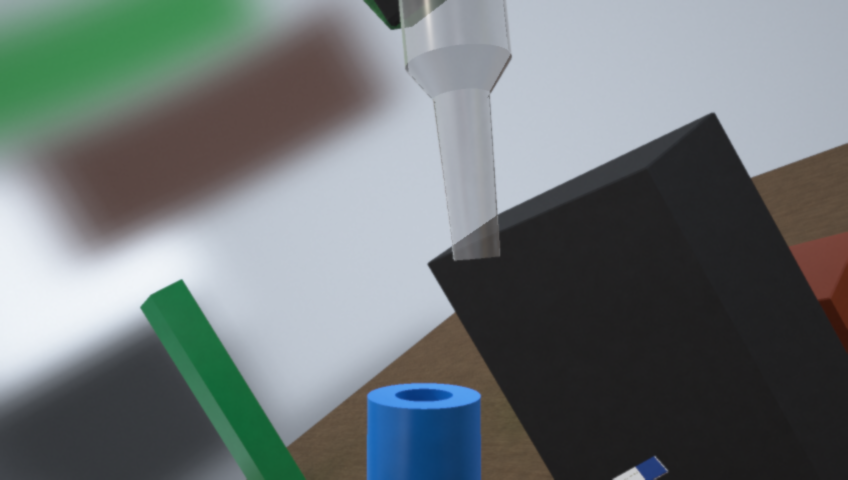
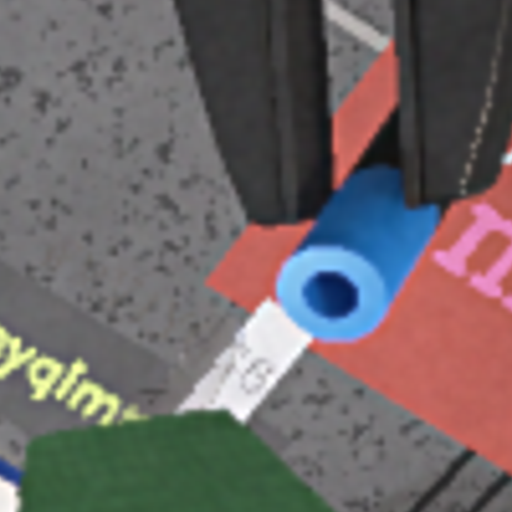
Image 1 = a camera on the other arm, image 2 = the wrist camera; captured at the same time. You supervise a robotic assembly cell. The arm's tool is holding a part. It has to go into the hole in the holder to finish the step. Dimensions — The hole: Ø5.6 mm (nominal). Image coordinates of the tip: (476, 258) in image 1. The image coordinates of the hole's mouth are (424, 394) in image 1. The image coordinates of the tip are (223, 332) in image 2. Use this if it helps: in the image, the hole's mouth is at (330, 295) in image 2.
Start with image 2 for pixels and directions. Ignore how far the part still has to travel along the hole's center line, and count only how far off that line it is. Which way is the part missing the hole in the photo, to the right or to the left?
It's missing it to the left.

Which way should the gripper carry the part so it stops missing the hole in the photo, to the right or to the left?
It should carry it to the right.
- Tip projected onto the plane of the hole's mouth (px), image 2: (273, 259)
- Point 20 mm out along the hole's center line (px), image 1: (424, 187)

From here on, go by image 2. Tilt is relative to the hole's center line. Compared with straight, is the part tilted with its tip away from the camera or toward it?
It's tilted with its tip away from the camera.

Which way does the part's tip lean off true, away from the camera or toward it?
Away

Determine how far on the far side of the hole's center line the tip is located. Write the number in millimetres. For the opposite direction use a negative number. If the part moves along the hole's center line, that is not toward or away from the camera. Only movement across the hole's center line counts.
-0.2
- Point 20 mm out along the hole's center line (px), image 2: (254, 412)
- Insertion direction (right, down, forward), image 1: [0.00, 1.00, -0.05]

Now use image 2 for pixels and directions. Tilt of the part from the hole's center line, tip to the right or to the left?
Left

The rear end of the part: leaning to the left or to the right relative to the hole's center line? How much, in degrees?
Right, 3°
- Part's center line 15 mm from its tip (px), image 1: (460, 91)
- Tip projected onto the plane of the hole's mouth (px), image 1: (477, 406)
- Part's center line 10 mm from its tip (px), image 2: (190, 389)
